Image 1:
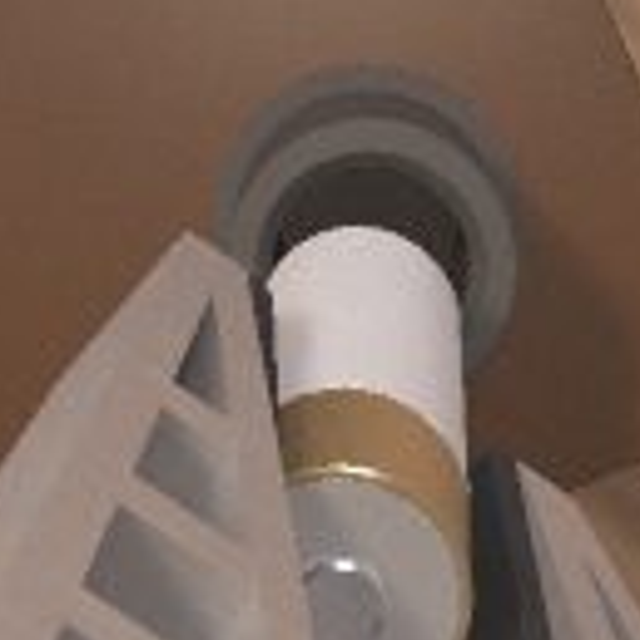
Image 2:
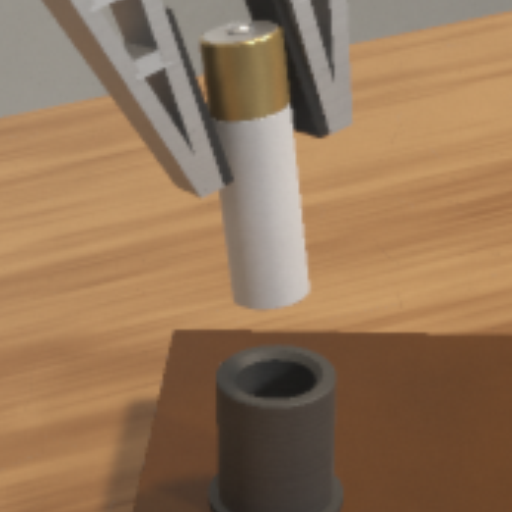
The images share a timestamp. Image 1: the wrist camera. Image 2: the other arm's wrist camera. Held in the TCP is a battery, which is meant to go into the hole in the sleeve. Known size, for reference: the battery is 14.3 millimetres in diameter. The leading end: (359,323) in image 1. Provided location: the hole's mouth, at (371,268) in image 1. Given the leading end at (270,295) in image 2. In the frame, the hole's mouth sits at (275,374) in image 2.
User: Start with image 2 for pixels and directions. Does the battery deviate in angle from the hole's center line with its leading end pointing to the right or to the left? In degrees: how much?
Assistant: 6 degrees right
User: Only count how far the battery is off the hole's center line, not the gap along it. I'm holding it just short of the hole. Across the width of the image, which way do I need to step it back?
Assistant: To the right.
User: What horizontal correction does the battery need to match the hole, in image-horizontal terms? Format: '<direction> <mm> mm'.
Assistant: right 1 mm
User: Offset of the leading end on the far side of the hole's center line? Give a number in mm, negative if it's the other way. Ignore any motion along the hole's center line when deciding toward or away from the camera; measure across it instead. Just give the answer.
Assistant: 2
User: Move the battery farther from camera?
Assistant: No
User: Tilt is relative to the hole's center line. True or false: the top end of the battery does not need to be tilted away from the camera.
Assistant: True
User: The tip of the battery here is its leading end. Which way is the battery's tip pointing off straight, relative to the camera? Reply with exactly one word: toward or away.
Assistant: toward
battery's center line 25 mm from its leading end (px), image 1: (350,441)
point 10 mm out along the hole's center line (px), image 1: (372,288)
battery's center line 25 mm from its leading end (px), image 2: (256,168)
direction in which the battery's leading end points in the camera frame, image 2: [0.18, 0.86, 0.47]
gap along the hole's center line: 16 mm
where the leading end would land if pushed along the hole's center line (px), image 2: (270,369)
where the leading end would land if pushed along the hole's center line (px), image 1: (357,288)
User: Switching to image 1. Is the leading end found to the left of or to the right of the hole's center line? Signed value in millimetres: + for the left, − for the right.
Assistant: 1
